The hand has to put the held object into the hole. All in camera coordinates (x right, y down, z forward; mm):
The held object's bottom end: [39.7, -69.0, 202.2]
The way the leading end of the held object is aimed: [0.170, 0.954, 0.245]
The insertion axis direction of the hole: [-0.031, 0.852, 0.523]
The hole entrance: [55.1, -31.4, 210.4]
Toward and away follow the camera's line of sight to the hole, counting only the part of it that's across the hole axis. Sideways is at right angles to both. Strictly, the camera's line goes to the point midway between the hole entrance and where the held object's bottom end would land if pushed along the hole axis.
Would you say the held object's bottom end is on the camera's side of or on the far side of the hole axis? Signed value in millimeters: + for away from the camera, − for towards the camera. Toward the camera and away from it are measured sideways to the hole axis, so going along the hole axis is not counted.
8.3
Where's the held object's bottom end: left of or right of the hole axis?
left
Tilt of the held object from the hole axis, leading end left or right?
right
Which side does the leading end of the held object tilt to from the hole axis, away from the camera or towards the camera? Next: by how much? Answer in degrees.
14° towards
